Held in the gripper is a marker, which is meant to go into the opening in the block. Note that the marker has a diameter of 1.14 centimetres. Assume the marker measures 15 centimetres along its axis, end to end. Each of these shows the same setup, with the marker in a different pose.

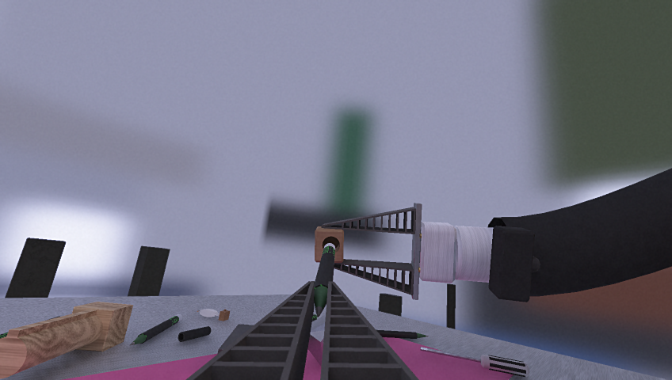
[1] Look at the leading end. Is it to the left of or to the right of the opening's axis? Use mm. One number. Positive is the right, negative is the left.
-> -1
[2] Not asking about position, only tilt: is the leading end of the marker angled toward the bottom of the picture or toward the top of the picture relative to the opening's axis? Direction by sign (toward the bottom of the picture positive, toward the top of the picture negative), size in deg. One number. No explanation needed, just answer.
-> 0
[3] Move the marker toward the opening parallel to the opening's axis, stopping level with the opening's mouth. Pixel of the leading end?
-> (330,244)
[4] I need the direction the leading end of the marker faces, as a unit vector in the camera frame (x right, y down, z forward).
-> [0.01, 0.00, 1.00]
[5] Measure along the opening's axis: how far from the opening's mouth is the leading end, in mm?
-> Hard to tell when looking along the axis: roughly 9 to 41 mm. A look from the side would help.

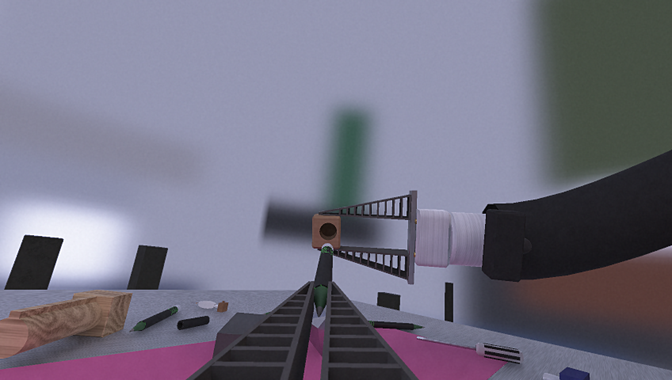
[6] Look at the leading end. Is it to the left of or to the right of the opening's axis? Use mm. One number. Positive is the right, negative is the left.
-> 0
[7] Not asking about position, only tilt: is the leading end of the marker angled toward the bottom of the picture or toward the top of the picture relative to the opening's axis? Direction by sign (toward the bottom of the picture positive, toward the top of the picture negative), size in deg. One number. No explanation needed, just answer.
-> 0
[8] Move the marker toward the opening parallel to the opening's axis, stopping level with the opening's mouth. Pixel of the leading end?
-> (328,244)
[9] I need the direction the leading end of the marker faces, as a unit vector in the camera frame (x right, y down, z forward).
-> [0.00, 0.00, 1.00]
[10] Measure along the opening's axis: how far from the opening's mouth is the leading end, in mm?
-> Hard to tell when looking along the axis: roughly 14 to 46 mm. A look from the side would help.

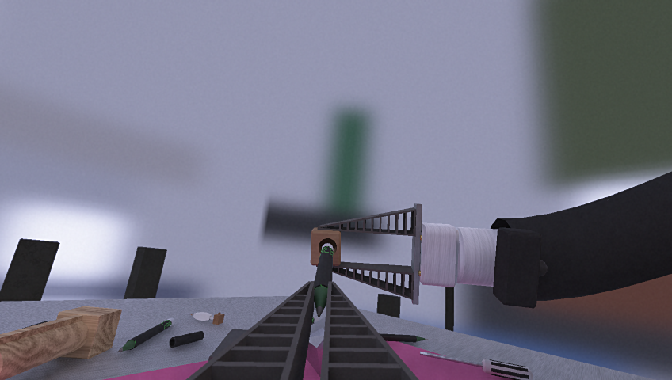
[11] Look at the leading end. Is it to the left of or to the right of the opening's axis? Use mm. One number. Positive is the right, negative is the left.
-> 0
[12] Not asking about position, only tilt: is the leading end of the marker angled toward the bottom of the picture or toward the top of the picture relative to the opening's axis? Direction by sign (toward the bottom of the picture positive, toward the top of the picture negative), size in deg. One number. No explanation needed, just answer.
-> 0
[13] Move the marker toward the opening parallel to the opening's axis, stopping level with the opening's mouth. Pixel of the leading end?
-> (327,247)
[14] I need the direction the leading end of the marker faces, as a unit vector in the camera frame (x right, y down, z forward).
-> [0.00, 0.00, 1.00]
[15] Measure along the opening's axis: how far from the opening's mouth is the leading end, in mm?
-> Hard to tell when looking along the axis: roughly 0 to 27 mm. A look from the side would help.

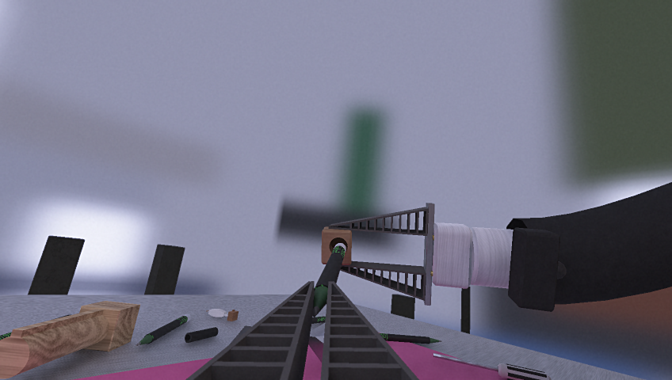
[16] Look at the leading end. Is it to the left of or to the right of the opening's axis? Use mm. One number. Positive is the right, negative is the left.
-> 2
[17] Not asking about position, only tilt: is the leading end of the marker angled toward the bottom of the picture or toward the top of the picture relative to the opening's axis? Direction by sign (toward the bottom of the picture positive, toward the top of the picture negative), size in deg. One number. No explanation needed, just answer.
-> 0
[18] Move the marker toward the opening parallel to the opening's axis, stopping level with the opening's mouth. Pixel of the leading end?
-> (340,247)
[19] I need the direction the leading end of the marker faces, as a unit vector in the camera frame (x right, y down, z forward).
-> [0.10, 0.00, 1.00]
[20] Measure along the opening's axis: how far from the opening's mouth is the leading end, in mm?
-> Hard to tell when looking along the axis: roughly 0 to 27 mm. A look from the side would help.

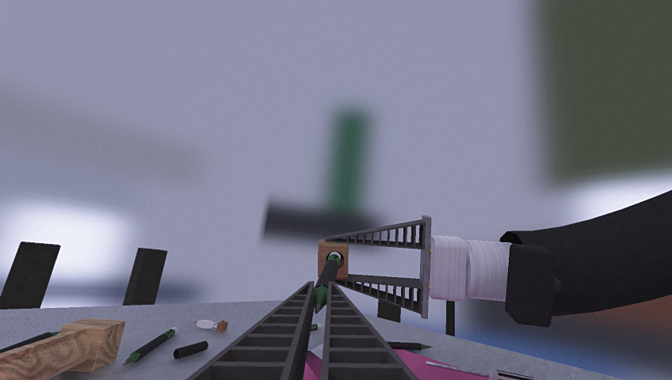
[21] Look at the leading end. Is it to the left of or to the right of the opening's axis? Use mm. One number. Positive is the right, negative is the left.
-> 0
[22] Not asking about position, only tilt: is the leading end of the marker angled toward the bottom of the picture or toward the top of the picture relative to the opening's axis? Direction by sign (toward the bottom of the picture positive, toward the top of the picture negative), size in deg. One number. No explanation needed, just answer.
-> 4
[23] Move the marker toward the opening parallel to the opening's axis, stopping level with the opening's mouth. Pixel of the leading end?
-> (334,256)
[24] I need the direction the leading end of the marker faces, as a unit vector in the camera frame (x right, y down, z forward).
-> [0.05, 0.06, 1.00]
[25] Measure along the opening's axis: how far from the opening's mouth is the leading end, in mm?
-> Hard to tell when looking along the axis: roughly 0 to 24 mm. A look from the side would help.

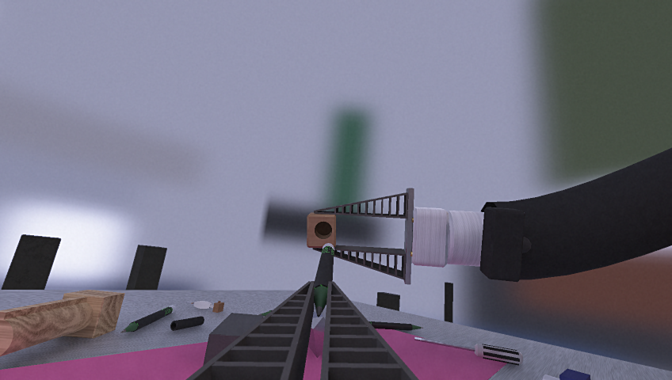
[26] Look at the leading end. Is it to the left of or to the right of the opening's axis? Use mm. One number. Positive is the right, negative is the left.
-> 6
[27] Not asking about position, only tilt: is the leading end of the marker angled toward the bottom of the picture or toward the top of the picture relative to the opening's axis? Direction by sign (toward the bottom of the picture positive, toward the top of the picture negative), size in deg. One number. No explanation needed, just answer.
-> 0
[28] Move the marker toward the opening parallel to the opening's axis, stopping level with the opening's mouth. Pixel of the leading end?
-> (328,245)
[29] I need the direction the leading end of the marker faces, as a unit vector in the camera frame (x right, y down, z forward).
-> [0.00, 0.00, 1.00]
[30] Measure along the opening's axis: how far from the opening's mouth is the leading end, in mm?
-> Hard to tell when looking along the axis: roughly 8 to 39 mm. A look from the side would help.

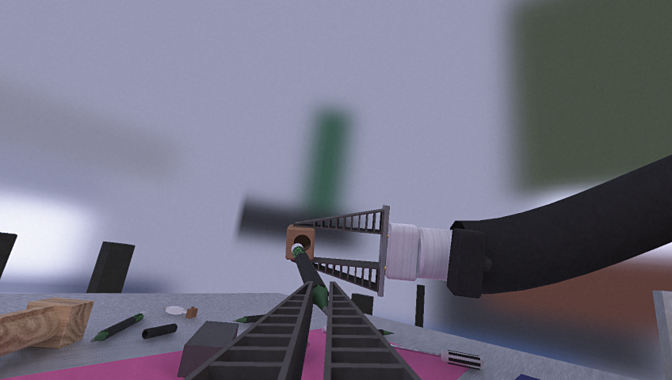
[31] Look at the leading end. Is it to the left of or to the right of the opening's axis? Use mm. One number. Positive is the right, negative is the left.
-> -4
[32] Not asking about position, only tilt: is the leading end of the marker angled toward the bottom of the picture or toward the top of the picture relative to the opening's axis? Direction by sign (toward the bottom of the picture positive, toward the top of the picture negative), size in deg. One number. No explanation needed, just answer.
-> 0
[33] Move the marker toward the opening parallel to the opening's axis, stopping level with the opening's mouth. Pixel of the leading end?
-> (298,243)
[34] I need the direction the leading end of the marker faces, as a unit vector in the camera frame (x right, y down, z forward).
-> [-0.23, -0.01, 0.97]
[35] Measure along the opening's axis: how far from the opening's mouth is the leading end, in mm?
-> Hard to tell when looking along the axis: roughly 21 to 53 mm. A look from the side would help.
